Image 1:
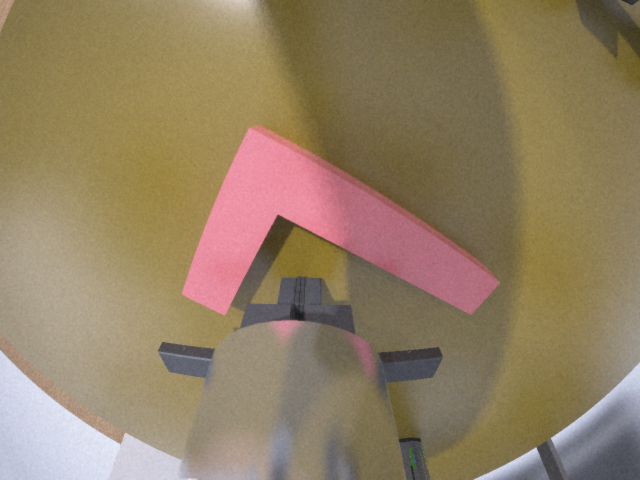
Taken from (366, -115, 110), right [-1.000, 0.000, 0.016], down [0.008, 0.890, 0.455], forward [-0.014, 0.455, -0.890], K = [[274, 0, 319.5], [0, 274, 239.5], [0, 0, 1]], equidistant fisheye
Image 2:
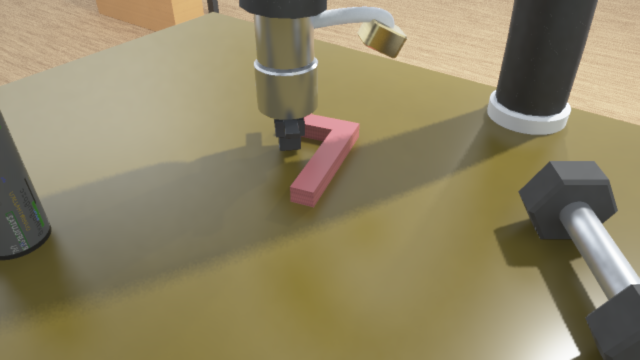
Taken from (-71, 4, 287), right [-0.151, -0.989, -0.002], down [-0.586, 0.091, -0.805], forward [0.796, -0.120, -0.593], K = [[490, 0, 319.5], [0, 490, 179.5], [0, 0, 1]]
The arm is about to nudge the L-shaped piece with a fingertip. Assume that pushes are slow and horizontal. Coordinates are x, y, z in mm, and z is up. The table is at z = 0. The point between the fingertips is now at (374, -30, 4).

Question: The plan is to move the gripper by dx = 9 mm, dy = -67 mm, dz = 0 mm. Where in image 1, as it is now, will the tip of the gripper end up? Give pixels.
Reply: (272, 154)

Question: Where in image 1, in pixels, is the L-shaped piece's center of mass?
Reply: (336, 238)

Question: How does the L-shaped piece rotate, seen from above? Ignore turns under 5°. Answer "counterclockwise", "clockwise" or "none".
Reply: clockwise
